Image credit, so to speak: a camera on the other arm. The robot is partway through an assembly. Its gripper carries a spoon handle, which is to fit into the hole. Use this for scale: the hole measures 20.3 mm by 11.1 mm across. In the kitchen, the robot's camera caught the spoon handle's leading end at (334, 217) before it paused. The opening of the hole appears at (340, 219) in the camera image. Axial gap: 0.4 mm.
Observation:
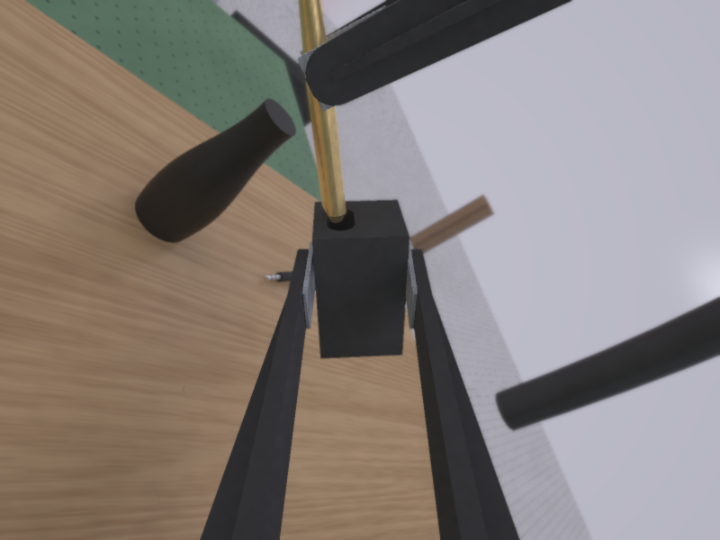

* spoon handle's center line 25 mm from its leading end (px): (327, 156)
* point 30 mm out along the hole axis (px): (338, 144)
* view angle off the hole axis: 64 degrees
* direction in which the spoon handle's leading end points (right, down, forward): [0.08, 0.85, 0.52]
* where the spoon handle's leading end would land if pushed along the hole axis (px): (334, 218)
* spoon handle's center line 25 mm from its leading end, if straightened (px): (332, 156)
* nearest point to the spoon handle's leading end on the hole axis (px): (340, 218)
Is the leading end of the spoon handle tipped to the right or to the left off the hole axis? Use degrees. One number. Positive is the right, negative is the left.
4
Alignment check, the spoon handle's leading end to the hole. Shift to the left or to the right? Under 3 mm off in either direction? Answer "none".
none
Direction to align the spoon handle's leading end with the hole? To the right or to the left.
right
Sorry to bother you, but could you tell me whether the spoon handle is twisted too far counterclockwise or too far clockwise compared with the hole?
Counterclockwise
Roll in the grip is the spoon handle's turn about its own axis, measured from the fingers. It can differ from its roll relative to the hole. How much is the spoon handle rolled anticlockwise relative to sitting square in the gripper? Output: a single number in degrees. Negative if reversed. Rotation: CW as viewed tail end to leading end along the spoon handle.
13
